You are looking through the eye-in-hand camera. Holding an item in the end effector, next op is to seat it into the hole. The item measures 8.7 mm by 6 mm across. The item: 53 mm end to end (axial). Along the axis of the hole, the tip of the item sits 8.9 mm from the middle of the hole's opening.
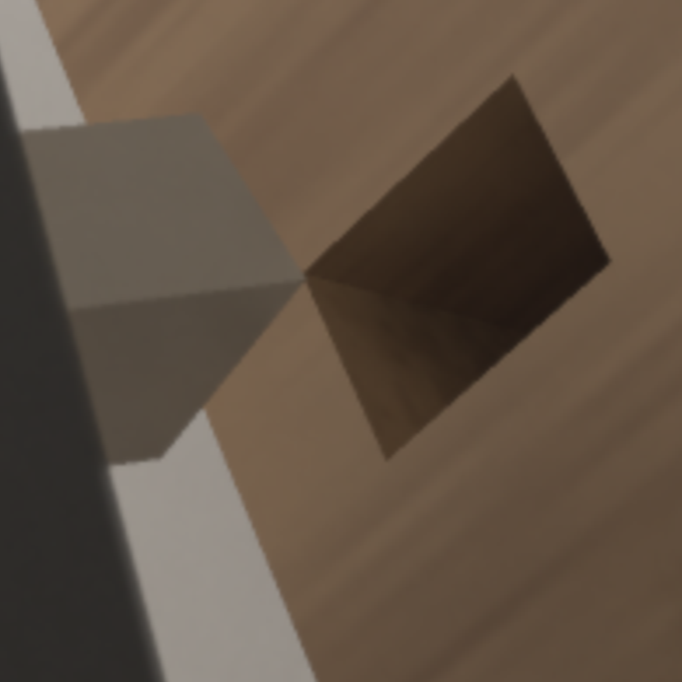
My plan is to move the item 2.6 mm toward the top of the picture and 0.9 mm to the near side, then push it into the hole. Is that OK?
Not yet. Swing the item's back end 17° toward the top of the picture, pivoting on its tip. Then make that move, and slide it straight in.

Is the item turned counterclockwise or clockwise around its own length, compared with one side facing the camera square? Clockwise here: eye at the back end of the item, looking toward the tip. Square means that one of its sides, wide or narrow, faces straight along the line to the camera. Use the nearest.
Counterclockwise
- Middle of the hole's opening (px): [449, 268]
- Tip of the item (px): [185, 287]
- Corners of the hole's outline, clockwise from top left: [301, 273], [513, 73], [611, 262], [386, 461]
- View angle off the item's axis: 50°
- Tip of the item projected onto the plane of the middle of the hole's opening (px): [408, 344]
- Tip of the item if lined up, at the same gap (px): [226, 207]
